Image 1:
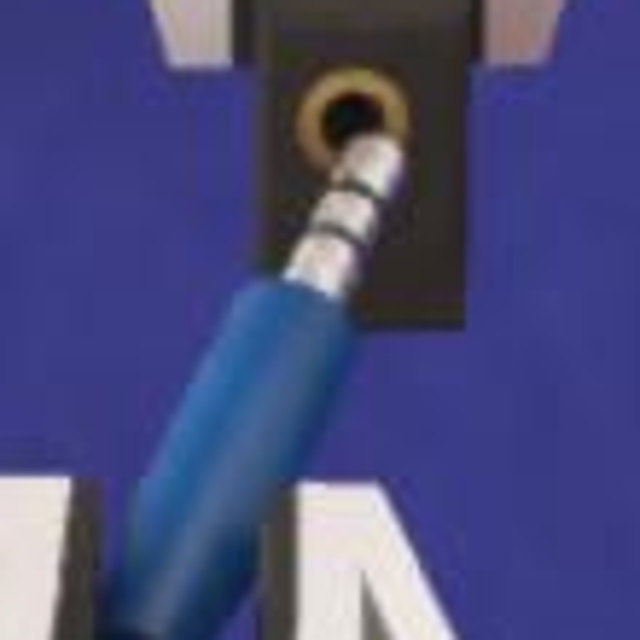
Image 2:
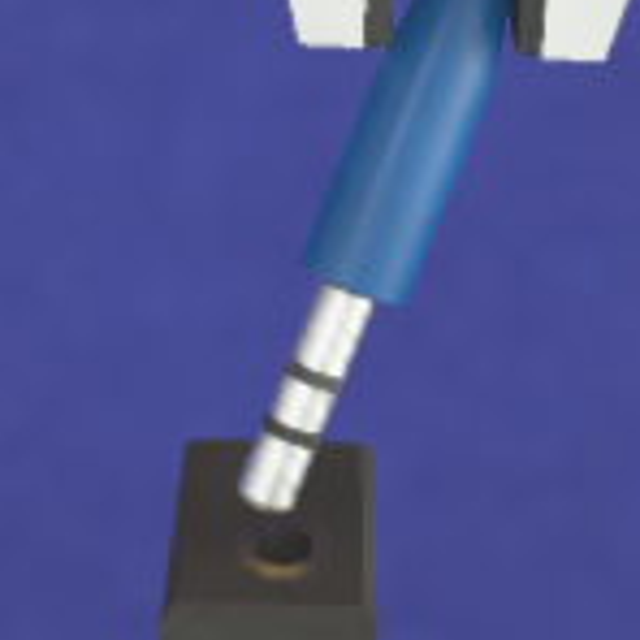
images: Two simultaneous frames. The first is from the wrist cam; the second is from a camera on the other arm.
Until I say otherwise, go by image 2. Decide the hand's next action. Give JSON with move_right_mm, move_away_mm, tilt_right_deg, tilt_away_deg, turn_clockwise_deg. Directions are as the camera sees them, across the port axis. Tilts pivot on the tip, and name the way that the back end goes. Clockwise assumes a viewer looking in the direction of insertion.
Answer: {"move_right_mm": 1.4, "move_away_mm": -0.9, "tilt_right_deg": -19, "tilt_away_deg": -16, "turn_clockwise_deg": 0}
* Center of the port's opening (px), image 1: [353, 123]
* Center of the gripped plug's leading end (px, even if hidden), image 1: [378, 155]
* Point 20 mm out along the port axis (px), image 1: [361, 292]
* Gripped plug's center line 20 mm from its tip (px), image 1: [254, 416]
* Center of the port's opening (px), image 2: [282, 547]
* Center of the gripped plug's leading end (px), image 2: [261, 503]
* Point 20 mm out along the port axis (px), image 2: [300, 233]
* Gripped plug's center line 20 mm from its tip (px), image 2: [390, 186]
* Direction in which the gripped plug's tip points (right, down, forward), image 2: [-0.38, 0.92, -0.07]
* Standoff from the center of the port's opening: 2.3 mm
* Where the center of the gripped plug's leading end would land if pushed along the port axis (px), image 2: [259, 538]
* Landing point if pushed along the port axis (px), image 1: [377, 138]
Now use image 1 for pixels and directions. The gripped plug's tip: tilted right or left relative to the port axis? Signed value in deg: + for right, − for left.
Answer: 20.2
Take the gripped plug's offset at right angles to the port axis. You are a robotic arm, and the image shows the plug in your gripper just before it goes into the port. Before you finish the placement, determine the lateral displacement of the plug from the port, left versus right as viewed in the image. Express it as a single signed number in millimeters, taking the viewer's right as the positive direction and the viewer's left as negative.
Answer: +1.3 mm
